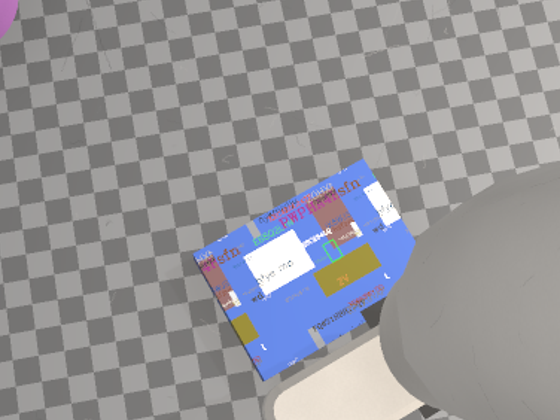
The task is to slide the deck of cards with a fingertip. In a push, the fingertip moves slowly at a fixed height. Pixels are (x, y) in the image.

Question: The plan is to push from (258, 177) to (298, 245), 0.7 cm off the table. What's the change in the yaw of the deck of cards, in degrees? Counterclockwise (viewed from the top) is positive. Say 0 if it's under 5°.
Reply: 0
